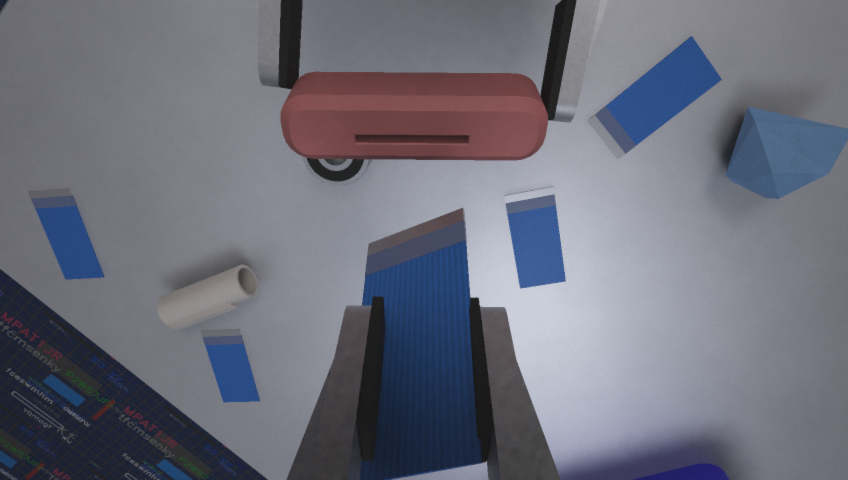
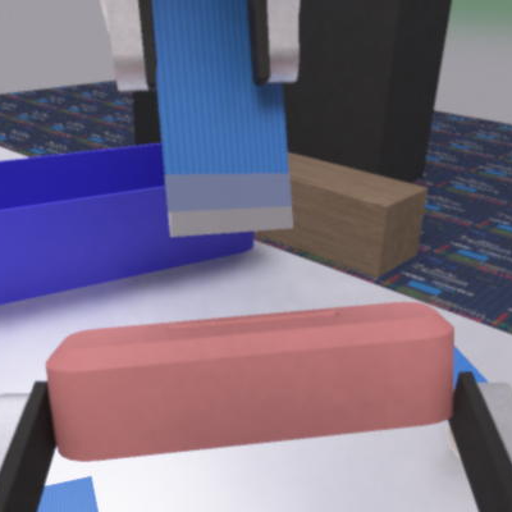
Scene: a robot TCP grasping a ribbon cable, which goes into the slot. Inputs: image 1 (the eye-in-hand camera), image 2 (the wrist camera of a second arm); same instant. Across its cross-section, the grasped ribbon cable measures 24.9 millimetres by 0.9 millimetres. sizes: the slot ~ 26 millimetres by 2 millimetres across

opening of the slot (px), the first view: (412,139)
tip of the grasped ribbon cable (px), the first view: (414,227)
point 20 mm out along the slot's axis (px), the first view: (409,188)
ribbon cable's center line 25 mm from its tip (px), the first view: (412,317)
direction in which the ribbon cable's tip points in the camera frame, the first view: [0.01, -0.72, 0.69]
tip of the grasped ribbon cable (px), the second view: (235,232)
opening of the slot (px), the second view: (254,320)
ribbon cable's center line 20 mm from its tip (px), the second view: (225,115)
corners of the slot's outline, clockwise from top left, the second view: (169,326), (335,312), (338,314), (169,330)
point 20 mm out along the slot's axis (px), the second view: (245,189)
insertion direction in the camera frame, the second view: [0.06, 0.97, 0.22]
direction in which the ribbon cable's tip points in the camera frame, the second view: [0.08, 0.99, 0.11]
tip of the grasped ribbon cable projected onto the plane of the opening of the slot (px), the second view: (240,300)
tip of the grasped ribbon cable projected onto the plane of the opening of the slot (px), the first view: (415,197)

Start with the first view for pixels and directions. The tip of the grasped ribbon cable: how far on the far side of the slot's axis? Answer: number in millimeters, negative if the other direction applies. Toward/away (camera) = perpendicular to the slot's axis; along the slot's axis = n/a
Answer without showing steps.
16.0

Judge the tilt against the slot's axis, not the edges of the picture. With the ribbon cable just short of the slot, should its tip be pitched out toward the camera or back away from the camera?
Back away from the camera

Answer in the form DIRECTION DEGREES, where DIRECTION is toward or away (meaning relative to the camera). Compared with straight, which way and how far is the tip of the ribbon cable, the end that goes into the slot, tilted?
toward 7

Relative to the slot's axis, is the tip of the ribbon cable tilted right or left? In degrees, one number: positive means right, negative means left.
0

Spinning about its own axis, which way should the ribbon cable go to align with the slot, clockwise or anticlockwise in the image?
It should go clockwise.

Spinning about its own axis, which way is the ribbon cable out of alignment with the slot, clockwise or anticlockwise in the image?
It's out anticlockwise.

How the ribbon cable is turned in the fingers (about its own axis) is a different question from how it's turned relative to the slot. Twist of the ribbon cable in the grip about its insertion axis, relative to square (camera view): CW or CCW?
CCW

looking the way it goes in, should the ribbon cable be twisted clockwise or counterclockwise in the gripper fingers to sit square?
clockwise
